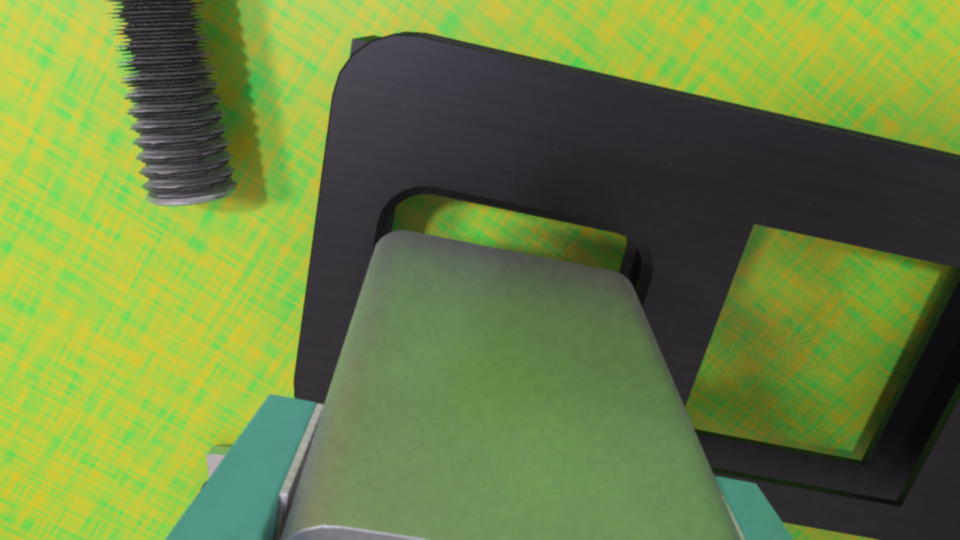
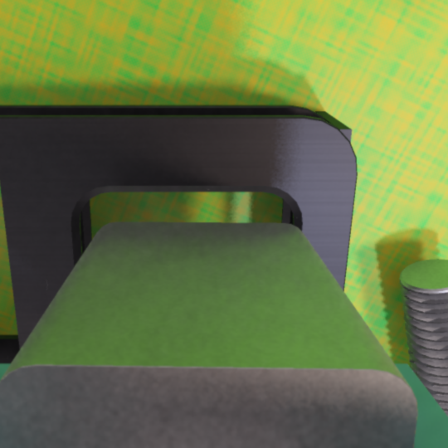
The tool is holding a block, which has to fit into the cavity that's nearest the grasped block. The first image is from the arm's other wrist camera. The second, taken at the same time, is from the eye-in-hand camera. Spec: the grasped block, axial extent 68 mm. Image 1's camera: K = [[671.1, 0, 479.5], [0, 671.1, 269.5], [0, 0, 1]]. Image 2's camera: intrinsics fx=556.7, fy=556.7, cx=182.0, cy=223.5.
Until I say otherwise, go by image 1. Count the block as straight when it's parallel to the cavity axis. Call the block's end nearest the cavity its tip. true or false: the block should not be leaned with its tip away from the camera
false
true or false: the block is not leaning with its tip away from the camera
true
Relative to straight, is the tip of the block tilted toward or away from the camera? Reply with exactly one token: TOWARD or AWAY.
TOWARD
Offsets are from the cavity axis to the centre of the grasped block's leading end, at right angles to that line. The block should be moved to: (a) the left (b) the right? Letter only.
b
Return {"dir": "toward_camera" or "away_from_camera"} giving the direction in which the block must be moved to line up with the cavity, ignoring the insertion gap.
{"dir": "away_from_camera"}
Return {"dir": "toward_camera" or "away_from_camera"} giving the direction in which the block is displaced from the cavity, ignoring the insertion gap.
{"dir": "toward_camera"}
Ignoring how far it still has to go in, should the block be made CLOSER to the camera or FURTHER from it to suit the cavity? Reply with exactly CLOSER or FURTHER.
FURTHER
